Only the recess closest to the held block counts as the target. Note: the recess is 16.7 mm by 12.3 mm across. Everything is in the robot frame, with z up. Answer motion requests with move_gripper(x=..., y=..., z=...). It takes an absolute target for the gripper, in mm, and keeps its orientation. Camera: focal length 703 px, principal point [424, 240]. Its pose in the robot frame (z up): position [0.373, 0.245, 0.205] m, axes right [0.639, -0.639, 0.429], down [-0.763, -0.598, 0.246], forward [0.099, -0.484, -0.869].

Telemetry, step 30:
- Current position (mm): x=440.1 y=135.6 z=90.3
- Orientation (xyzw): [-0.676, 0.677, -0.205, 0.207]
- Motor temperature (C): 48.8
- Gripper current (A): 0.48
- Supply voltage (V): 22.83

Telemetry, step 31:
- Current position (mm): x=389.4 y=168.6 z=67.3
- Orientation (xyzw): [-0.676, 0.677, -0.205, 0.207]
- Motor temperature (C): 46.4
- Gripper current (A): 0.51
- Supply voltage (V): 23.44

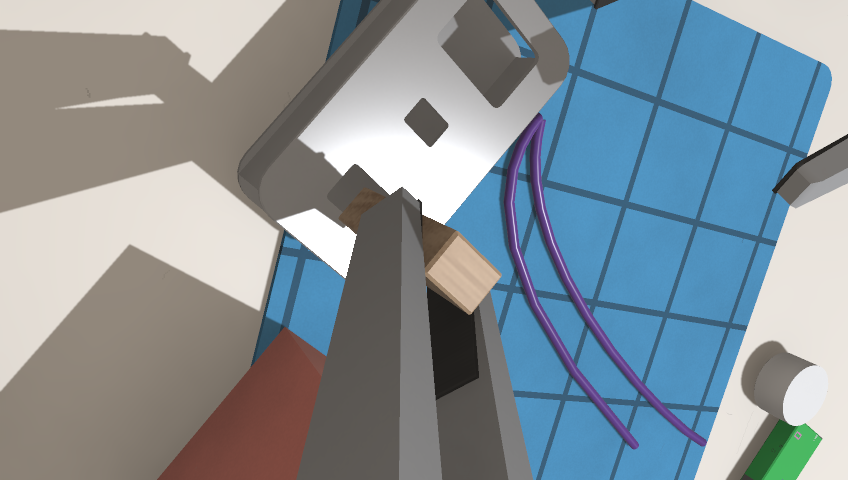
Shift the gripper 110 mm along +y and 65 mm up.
move_gripper(x=389.4, y=278.6, z=132.3)

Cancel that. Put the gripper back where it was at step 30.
move_gripper(x=440.1, y=135.6, z=90.3)
